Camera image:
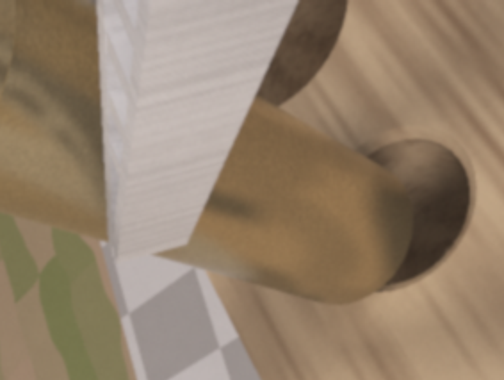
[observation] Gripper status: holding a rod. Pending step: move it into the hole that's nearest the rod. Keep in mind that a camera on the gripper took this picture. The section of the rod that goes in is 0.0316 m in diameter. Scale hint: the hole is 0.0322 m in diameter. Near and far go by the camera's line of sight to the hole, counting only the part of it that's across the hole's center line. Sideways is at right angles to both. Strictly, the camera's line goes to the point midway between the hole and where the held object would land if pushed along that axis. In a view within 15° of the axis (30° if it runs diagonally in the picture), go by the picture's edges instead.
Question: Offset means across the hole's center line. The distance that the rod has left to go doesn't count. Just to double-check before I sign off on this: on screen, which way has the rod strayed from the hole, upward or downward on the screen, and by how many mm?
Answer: Downward, 9.3 mm
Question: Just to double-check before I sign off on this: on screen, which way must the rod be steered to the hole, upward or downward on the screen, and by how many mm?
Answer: Upward, 9.3 mm
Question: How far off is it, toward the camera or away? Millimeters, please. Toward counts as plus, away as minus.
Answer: -5.4 mm
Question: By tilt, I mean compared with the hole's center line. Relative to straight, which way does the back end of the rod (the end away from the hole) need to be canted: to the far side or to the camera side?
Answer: Far side
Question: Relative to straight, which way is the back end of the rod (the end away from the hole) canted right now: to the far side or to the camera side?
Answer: Camera side
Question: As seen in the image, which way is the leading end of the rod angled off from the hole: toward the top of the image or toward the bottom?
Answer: top
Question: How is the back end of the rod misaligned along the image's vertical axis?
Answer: Tilted down
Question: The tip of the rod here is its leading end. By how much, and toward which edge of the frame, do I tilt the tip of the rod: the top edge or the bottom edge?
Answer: 4° toward the bottom edge
